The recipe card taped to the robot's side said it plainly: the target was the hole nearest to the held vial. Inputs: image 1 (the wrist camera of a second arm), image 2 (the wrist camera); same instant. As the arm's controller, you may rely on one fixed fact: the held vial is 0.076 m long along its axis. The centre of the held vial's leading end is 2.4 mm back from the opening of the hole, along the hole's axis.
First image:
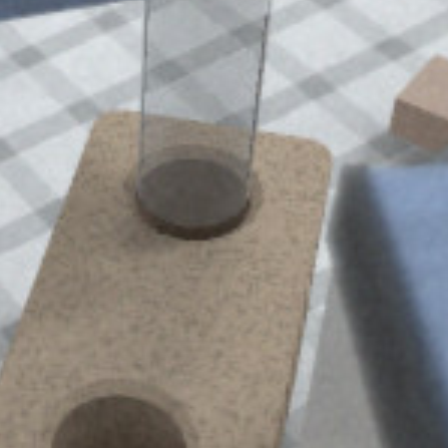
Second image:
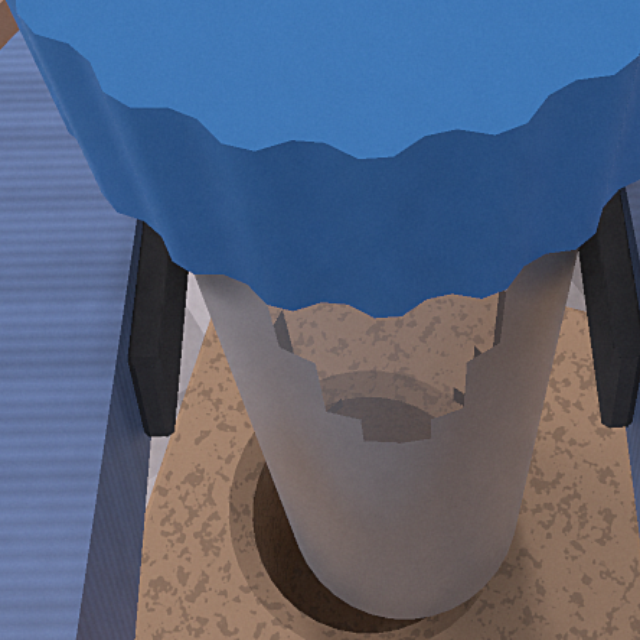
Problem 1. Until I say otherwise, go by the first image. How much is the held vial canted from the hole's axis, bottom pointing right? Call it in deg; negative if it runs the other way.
-0.2
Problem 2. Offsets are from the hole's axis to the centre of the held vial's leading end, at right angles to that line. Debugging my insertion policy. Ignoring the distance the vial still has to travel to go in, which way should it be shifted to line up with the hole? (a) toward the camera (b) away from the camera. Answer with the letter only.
b
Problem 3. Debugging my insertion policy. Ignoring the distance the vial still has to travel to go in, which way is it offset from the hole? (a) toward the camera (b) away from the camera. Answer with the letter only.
a
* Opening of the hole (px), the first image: x=192, y=190
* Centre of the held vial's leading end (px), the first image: x=192, y=191
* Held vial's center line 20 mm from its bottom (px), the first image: x=201, y=79
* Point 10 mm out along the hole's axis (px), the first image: x=196, y=137
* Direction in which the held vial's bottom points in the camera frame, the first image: [0.07, 0.69, 0.72]
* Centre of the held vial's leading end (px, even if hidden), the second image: x=404, y=503
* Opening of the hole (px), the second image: x=367, y=506
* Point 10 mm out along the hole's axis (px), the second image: x=361, y=472
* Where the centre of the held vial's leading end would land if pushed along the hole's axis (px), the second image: x=404, y=511
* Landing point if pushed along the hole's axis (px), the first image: x=191, y=203
